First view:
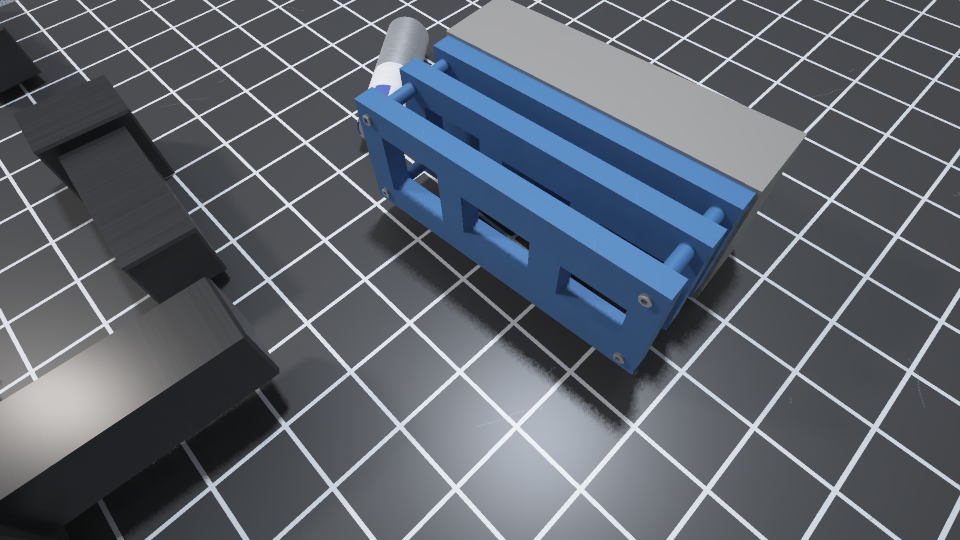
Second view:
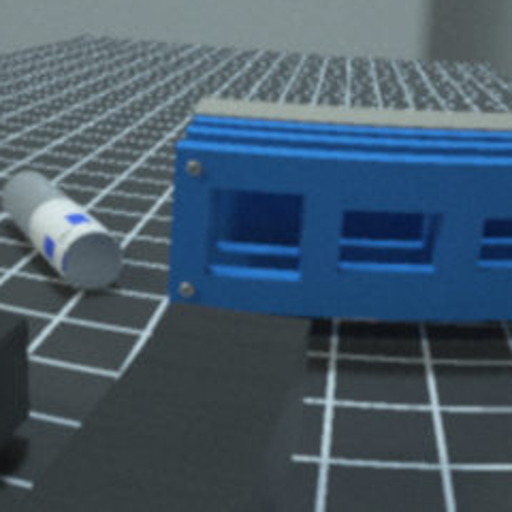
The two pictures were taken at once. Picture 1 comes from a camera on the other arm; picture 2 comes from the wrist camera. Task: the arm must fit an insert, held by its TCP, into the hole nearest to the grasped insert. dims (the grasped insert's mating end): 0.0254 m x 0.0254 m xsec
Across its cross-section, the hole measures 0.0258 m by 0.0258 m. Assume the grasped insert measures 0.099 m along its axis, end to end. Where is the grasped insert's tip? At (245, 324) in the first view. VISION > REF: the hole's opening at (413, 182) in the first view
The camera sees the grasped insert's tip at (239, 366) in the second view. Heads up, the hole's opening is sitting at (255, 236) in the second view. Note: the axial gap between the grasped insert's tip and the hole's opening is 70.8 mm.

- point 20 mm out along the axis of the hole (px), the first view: (370, 216)
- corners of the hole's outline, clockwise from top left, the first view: (381, 137), (436, 173), (443, 224), (393, 189)
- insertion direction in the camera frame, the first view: [0.66, -0.64, 0.40]
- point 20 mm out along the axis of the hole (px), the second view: (252, 262)
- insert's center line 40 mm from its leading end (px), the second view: (179, 489)
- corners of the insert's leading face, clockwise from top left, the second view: (181, 304), (306, 321), (296, 424), (177, 406)
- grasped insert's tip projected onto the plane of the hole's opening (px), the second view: (256, 244)
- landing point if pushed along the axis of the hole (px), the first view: (415, 187)
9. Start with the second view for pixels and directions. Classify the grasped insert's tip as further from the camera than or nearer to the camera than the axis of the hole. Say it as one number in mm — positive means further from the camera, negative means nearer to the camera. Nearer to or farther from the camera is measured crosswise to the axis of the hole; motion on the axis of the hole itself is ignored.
2.4
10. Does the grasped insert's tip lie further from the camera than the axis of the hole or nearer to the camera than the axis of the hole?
further
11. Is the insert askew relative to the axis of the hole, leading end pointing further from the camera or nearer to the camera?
nearer
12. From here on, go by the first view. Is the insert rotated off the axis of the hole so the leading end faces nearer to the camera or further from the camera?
nearer
